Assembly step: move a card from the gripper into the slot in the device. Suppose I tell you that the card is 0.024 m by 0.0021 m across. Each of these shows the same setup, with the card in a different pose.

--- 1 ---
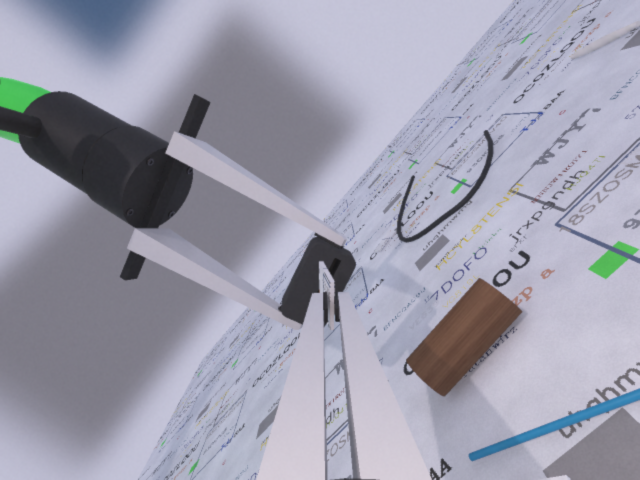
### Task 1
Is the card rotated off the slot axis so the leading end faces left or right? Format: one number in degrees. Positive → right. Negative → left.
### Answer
-6
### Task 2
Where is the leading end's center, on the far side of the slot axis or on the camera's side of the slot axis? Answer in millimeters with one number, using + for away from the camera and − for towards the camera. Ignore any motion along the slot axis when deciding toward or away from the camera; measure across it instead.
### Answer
-1
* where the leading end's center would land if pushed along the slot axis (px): [320, 279]

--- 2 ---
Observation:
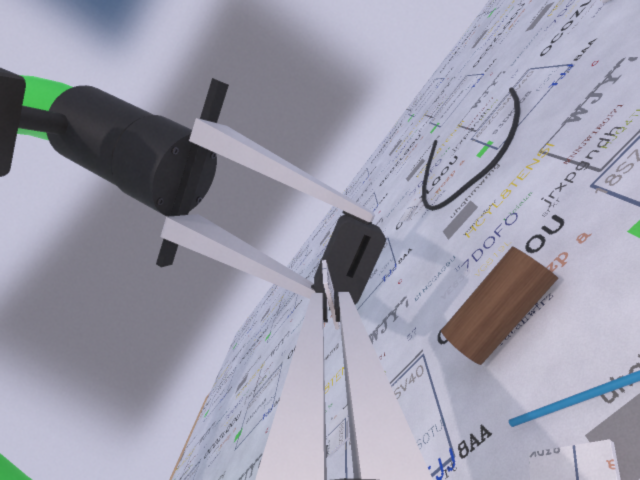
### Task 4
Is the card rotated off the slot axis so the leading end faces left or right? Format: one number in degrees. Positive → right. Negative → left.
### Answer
0
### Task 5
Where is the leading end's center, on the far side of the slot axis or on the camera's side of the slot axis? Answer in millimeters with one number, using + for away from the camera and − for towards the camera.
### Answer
+6
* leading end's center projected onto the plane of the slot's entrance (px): [328, 273]
